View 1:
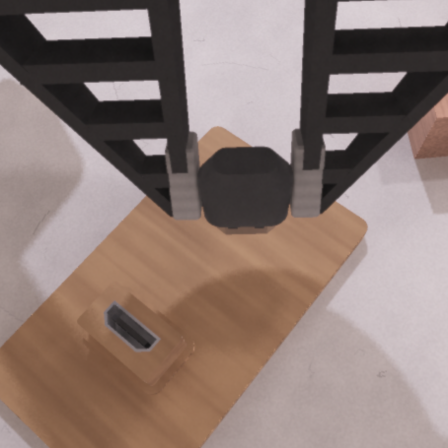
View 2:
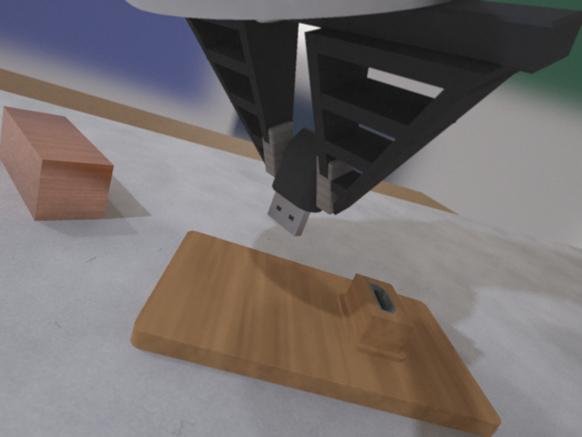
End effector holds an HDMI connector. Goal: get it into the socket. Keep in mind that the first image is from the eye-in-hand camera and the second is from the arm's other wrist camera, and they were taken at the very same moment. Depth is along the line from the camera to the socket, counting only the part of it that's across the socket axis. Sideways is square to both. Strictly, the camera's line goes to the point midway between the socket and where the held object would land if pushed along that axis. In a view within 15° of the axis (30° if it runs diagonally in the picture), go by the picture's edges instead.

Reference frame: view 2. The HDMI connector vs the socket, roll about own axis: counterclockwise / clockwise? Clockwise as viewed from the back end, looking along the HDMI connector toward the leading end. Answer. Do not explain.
Counterclockwise
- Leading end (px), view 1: [246, 226]
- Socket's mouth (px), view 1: [128, 328]
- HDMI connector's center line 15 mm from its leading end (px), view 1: [245, 196]
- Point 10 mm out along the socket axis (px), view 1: [118, 318]
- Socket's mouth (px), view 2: [382, 297]
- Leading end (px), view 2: [285, 225]
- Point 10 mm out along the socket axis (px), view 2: [396, 271]
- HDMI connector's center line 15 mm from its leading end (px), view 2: [302, 181]
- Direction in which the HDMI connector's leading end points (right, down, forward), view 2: [-0.34, 0.88, 0.33]
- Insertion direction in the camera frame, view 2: [-0.34, 0.88, 0.33]
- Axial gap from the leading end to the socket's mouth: 0.99 cm
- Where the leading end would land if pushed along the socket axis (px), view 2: [275, 252]
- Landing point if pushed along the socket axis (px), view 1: [246, 242]
